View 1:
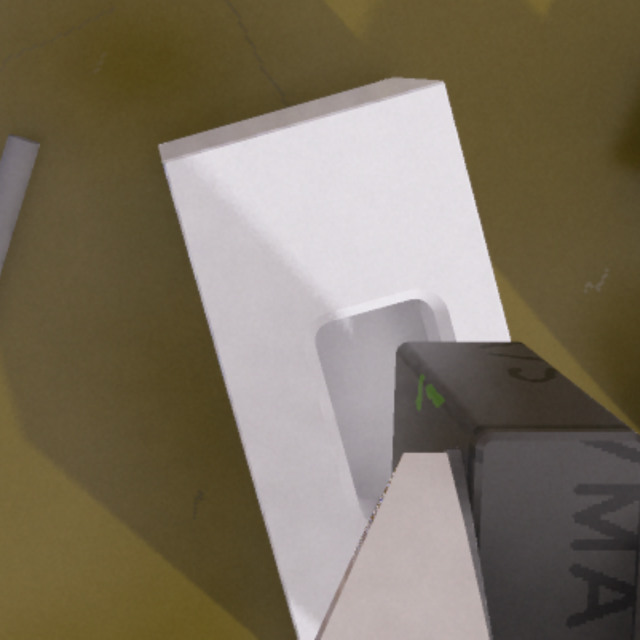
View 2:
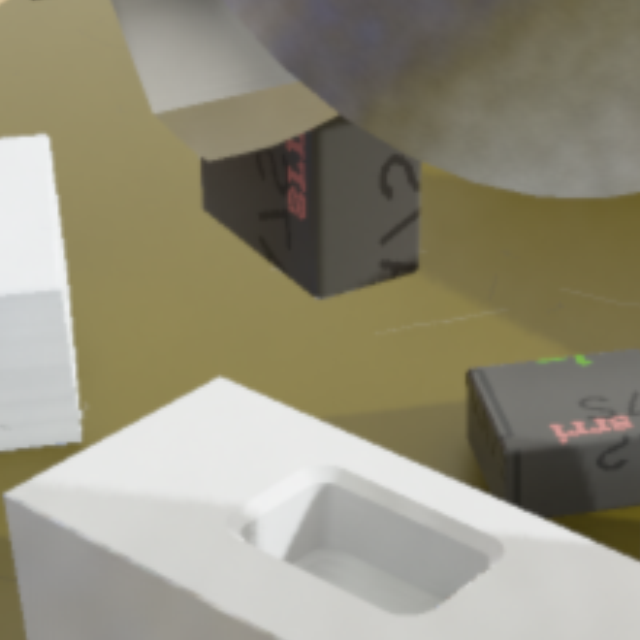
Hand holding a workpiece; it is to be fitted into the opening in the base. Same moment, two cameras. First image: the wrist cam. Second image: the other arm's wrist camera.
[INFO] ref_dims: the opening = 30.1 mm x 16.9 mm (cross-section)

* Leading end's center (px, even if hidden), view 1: (456, 464)
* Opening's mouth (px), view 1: (399, 416)
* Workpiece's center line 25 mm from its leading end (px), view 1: (535, 566)
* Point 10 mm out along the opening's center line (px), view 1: (415, 438)
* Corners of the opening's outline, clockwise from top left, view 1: (312, 329), (431, 296), (486, 502), (368, 533)
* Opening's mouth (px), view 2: (363, 535)
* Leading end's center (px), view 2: (308, 240)
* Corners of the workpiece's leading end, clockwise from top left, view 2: (204, 210), (299, 186), (417, 272), (318, 300)
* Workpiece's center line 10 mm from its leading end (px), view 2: (306, 160)
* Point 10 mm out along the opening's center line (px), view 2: (360, 468)
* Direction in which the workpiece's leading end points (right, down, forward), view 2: [-0.03, 0.83, 0.56]
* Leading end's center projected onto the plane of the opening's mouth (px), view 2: (323, 519)
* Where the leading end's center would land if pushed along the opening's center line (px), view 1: (384, 374)
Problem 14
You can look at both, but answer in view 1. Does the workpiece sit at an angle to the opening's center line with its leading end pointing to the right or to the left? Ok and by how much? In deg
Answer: Left, 1.2 degrees
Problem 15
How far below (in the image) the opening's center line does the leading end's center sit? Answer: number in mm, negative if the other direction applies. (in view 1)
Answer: -6
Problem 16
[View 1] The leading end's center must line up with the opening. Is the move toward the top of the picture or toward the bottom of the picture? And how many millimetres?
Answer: Down, 6 mm
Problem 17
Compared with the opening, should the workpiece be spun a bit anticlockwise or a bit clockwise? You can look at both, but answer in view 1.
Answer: anticlockwise
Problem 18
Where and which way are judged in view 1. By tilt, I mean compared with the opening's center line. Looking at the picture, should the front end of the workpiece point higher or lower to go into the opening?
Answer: lower
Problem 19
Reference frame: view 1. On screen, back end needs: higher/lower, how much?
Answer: Higher, 1.9°
